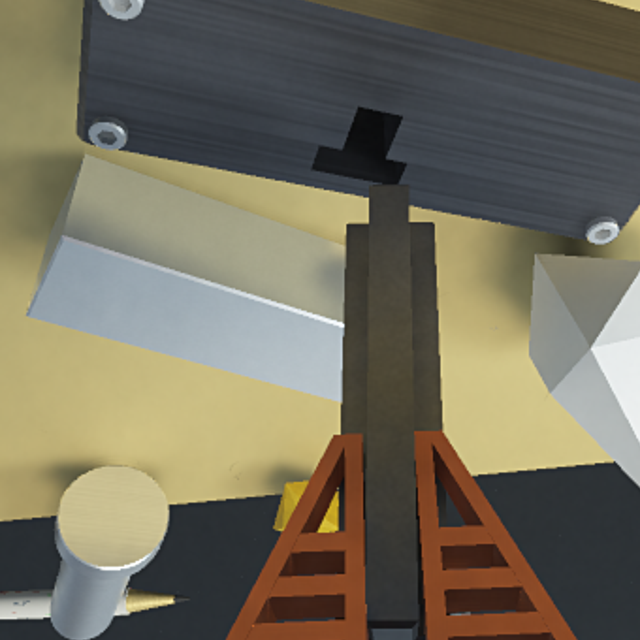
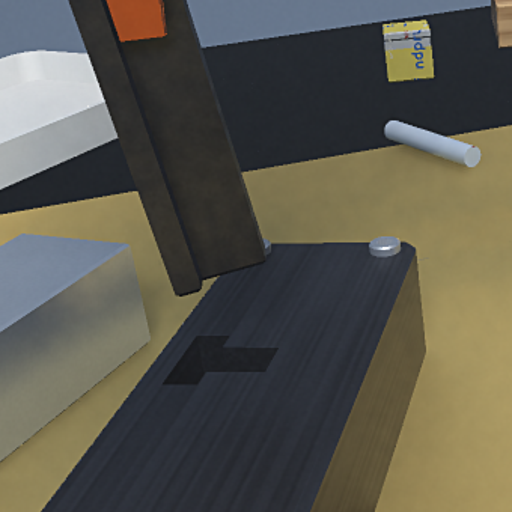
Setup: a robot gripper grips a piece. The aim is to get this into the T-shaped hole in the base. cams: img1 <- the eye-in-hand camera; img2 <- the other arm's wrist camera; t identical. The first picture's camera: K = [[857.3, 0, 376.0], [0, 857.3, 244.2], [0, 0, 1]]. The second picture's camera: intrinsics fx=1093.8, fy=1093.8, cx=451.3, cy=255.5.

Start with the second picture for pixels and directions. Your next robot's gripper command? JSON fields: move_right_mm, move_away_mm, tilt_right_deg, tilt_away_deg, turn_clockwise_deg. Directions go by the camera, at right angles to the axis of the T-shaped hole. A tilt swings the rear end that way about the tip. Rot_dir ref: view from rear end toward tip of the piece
{"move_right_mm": -2.2, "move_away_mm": 3.4, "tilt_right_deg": 8, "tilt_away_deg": -3, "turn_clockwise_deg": 19}
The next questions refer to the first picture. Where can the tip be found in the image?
(389, 209)
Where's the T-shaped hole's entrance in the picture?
(367, 146)
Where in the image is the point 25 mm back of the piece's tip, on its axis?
(390, 353)
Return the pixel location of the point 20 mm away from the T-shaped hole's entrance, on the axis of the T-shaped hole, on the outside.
(370, 232)
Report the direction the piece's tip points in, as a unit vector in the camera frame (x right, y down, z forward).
[0.00, -0.83, 0.55]
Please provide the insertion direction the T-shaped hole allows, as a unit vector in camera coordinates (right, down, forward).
[-0.03, -0.75, 0.66]
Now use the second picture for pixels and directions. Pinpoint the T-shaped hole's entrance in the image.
(225, 359)
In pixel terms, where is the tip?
(223, 269)
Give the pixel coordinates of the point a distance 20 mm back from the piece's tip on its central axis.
(182, 150)
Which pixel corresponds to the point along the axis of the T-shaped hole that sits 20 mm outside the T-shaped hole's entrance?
(204, 249)
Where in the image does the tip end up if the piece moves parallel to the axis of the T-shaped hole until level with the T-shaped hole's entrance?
(240, 366)
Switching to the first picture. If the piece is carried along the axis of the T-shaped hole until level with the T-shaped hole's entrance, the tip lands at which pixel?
(385, 134)
